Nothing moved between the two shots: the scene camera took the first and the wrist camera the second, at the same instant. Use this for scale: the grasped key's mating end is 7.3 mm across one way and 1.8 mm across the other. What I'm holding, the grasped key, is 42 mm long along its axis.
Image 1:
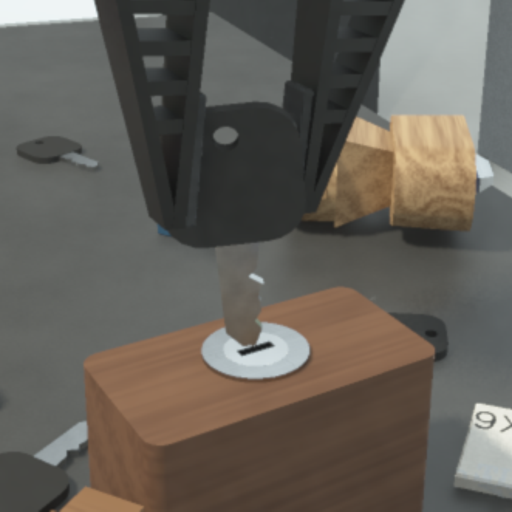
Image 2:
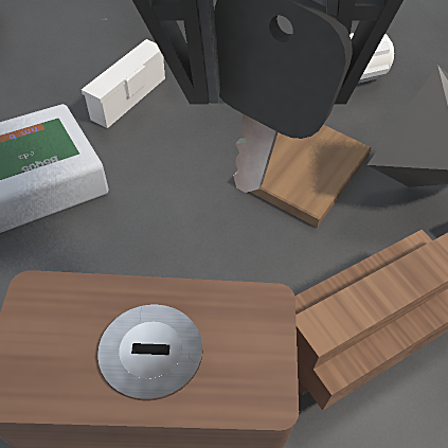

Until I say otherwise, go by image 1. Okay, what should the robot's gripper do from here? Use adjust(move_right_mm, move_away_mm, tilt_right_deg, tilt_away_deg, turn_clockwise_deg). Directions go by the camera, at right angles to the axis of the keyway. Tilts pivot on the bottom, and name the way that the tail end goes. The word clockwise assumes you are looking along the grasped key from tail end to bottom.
adjust(1.2, 33.9, 6, 3, -27)

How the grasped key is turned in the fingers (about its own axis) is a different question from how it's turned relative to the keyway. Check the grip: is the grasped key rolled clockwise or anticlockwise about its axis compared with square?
clockwise
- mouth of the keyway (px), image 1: [255, 348]
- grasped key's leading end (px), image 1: [249, 342]
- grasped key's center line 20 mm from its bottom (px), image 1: [237, 237]
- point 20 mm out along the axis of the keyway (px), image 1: [256, 260]
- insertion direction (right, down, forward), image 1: [-0.03, 0.94, 0.34]
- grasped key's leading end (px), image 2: [242, 187]
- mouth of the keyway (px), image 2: [150, 349]
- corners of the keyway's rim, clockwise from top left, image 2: [132, 343], [170, 344], [169, 355], [131, 353]
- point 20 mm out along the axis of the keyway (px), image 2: [140, 303]
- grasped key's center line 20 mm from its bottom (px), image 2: [261, 115]
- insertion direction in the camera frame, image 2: [-0.10, 0.53, 0.84]
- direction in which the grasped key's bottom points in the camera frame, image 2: [-0.21, 0.52, 0.83]
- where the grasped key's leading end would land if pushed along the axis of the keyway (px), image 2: [237, 245]
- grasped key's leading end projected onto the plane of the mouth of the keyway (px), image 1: [248, 449]

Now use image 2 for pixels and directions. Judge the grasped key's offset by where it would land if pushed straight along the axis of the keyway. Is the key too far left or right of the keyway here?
right

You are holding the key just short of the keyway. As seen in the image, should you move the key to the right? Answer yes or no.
No

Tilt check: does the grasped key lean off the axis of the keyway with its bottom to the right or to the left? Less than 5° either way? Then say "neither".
left
